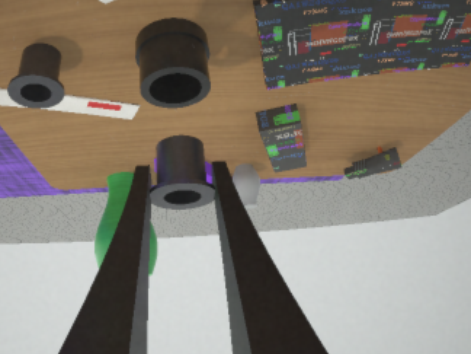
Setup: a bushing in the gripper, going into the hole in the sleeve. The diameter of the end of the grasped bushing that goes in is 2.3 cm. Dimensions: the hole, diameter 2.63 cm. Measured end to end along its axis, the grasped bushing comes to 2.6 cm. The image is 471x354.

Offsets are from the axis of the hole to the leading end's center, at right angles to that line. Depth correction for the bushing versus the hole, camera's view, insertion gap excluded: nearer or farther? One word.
nearer

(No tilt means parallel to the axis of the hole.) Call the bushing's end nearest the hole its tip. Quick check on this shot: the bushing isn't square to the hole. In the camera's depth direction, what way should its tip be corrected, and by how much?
Toward the camera, 4°

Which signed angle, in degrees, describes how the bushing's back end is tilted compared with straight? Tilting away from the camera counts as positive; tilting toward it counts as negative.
-4°

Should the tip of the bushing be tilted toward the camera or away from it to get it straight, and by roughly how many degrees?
Toward the camera, 4°
